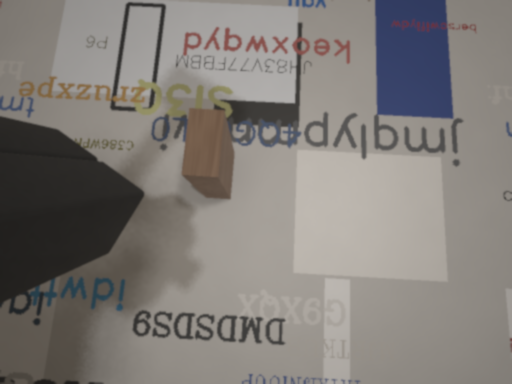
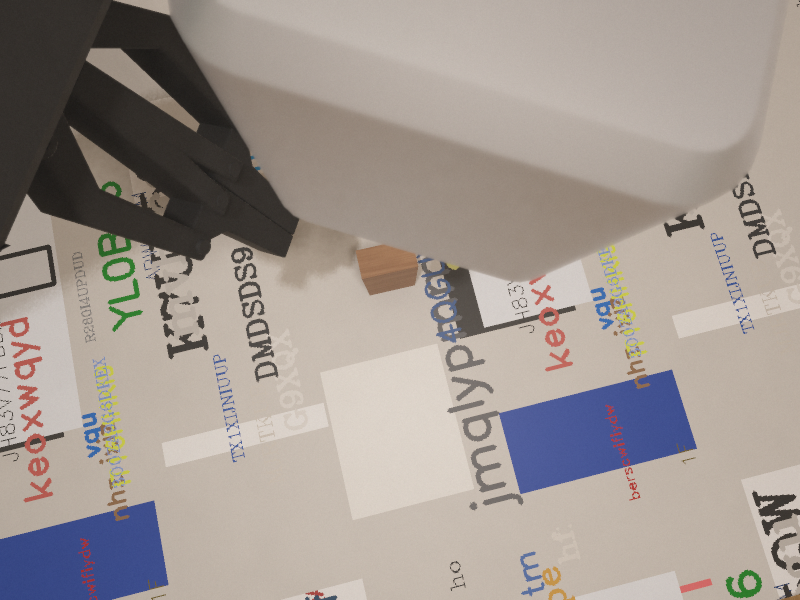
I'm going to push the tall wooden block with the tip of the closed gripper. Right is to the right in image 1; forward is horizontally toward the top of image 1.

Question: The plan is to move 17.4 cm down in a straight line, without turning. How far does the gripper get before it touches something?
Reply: About 16.1 cm
